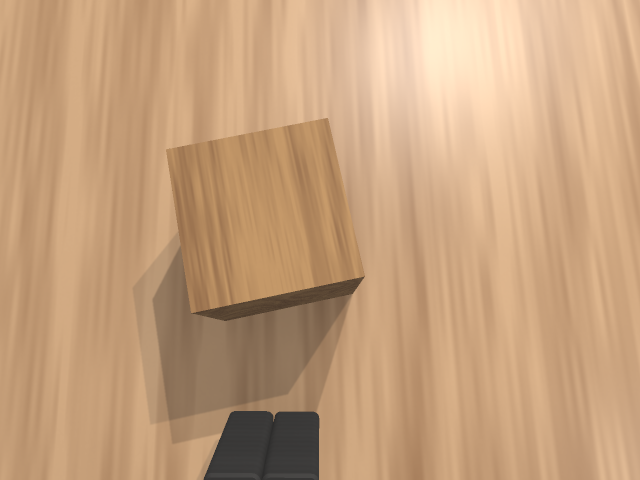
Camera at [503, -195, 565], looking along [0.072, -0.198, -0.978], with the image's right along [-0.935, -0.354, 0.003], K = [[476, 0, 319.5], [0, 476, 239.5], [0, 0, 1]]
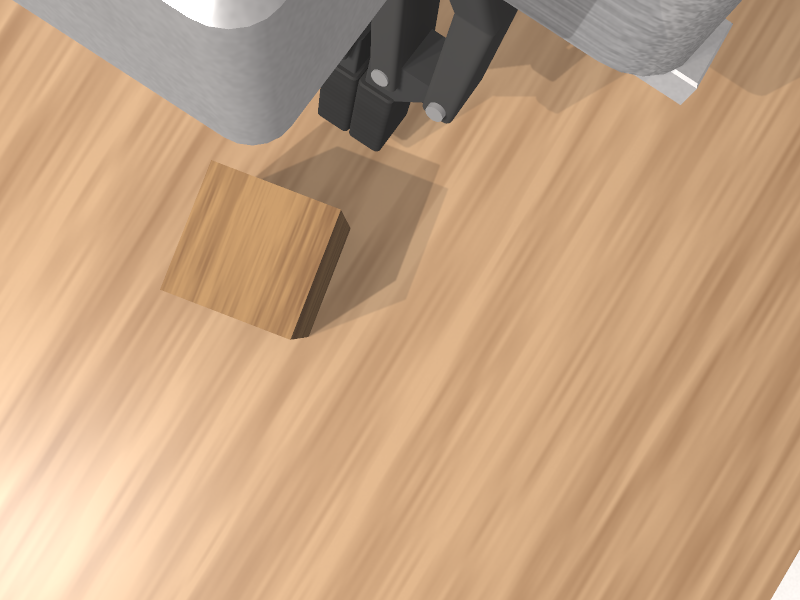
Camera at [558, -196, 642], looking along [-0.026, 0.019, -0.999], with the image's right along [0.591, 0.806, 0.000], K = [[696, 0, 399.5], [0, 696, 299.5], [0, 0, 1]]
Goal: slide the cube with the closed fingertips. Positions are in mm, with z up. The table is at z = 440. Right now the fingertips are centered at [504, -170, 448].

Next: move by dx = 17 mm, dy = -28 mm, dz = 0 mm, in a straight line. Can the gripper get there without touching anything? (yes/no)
no

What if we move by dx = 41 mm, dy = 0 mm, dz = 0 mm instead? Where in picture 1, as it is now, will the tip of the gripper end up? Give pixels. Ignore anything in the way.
[114, 380]

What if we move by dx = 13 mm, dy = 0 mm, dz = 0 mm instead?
[222, 424]
